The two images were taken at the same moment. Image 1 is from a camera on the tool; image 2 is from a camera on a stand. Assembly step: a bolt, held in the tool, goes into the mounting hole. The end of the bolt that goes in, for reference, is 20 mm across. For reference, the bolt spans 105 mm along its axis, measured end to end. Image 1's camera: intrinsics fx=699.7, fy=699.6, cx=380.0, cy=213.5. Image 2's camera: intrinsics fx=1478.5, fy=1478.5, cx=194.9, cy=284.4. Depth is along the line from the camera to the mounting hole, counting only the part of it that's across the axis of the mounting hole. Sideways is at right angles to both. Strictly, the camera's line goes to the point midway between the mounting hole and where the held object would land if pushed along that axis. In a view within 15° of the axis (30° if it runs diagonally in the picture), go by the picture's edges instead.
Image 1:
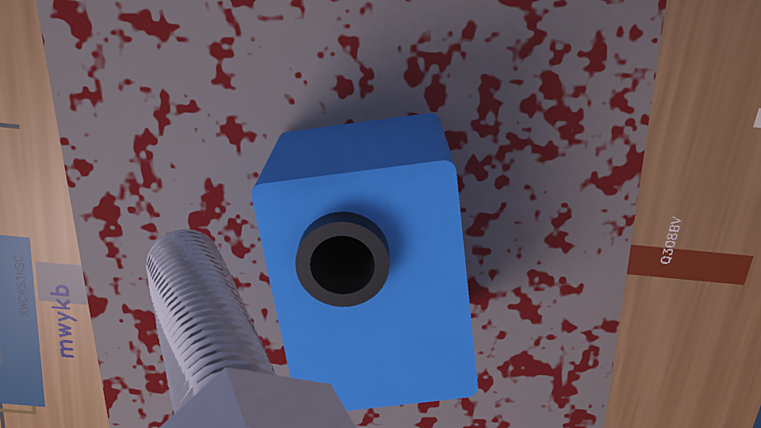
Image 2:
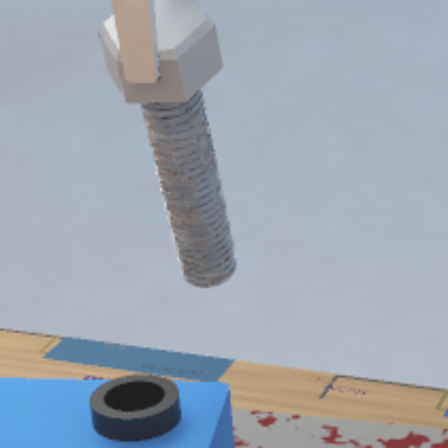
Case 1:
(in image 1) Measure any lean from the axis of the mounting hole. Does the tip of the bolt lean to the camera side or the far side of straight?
It leans to the far side, by 10°.
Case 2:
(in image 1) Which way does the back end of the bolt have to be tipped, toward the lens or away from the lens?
Away from the lens
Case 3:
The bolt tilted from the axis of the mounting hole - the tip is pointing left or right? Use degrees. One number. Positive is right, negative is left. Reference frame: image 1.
-19
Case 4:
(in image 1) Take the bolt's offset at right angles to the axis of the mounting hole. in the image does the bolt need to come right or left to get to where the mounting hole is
right
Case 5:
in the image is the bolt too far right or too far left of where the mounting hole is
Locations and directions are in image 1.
too far left
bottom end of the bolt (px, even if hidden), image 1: x=183, y=261
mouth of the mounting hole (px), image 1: x=342, y=265
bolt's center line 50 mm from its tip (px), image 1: x=212, y=350
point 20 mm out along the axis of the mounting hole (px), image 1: x=338, y=295
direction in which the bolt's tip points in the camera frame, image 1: [-0.37, -0.31, 0.88]
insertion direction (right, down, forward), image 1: [0.00, -0.37, 0.93]
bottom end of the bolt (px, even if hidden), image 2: x=209, y=268
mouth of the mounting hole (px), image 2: x=134, y=395
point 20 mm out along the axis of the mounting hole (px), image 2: x=128, y=342
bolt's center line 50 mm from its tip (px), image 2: x=185, y=160
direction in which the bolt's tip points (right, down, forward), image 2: [0.16, 0.68, 0.71]
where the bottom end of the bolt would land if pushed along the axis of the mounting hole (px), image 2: x=215, y=342
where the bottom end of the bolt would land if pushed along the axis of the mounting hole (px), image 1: x=207, y=221
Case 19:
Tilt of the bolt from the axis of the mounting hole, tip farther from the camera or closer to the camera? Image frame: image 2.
farther
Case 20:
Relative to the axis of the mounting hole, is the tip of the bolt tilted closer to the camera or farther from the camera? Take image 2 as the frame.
farther
